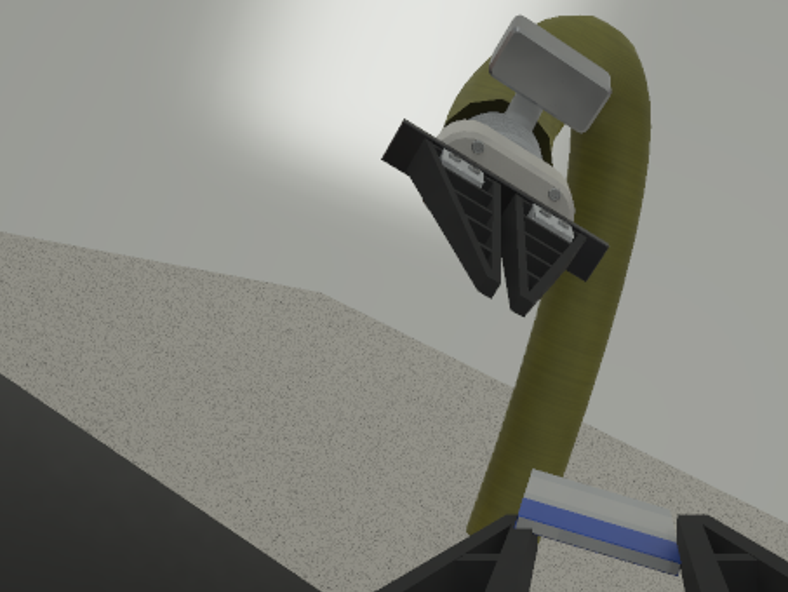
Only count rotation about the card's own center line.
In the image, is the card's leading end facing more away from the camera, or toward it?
Away

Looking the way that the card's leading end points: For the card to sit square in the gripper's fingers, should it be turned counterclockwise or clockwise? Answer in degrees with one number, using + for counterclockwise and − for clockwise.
17

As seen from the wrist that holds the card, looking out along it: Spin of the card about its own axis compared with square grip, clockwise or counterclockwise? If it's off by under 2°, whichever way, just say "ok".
Clockwise
